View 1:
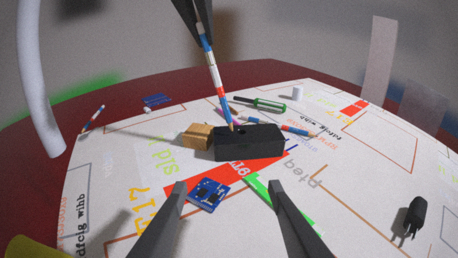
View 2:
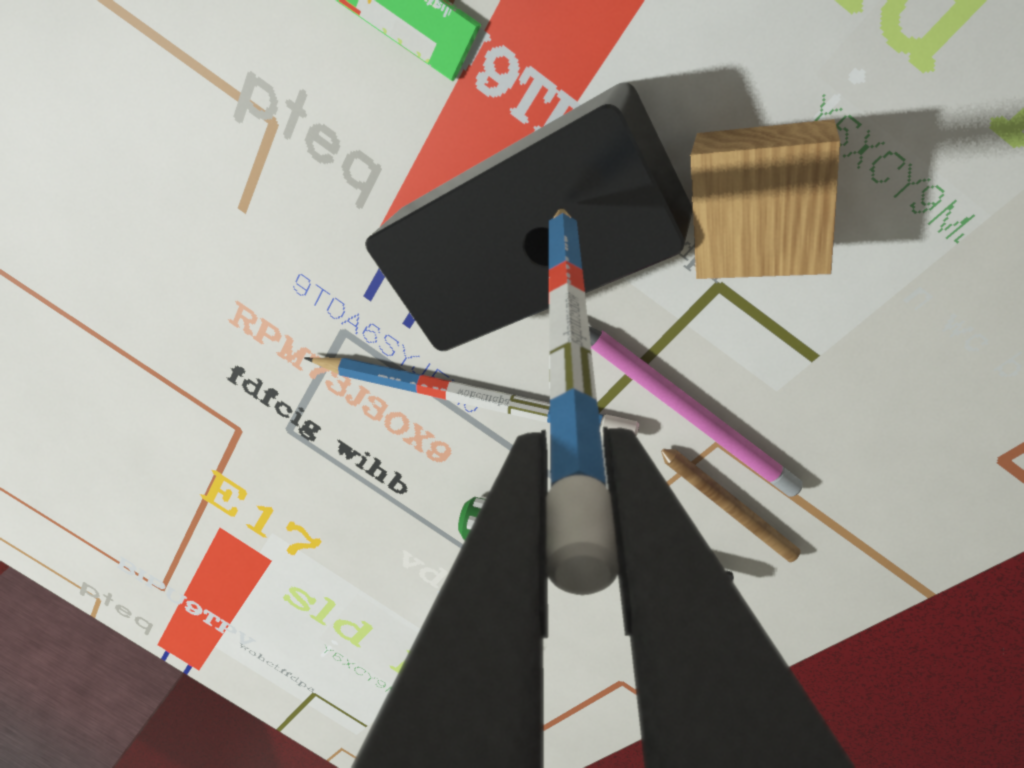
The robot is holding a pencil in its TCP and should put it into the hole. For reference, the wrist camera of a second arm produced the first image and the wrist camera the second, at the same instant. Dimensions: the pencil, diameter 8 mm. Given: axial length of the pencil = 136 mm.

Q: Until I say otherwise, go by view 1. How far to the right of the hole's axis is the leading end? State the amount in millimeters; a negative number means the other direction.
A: -10.6
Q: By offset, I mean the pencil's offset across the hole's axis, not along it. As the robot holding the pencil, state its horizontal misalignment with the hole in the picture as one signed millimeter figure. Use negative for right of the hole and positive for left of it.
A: +10.6 mm
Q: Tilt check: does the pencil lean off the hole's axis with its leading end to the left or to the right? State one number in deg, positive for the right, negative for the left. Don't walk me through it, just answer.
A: 14.7
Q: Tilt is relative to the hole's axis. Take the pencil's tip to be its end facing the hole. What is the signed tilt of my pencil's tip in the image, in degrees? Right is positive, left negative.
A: 14.7°
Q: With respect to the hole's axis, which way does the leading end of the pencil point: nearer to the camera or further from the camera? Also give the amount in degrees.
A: 1.4° nearer
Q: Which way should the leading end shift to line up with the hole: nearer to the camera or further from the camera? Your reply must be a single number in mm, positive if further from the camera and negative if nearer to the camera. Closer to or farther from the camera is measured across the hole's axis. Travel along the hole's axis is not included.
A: 10.4
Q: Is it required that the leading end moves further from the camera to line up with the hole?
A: Yes
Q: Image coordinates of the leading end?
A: [233, 133]
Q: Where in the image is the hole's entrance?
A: [241, 131]
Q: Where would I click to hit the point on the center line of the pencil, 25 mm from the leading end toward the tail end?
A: [227, 116]
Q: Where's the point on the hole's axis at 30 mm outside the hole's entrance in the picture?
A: [242, 110]
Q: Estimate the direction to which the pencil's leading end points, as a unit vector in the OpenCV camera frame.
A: [0.26, 0.84, 0.47]
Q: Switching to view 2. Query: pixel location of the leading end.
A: [561, 208]
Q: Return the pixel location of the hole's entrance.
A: [543, 247]
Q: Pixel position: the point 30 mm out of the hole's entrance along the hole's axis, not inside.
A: [514, 294]
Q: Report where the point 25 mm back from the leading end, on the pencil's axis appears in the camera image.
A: [563, 238]
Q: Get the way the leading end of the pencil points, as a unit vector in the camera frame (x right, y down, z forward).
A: [0.04, -0.51, 0.86]
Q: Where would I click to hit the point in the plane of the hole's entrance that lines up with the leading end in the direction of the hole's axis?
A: [564, 204]
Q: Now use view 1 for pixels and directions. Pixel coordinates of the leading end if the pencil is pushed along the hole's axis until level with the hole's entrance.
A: [233, 135]
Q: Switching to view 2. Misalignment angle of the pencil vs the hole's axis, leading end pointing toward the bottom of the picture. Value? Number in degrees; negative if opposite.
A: 4.6
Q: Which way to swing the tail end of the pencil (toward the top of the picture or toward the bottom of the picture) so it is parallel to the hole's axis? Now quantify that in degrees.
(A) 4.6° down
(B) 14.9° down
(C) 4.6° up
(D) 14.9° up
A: A
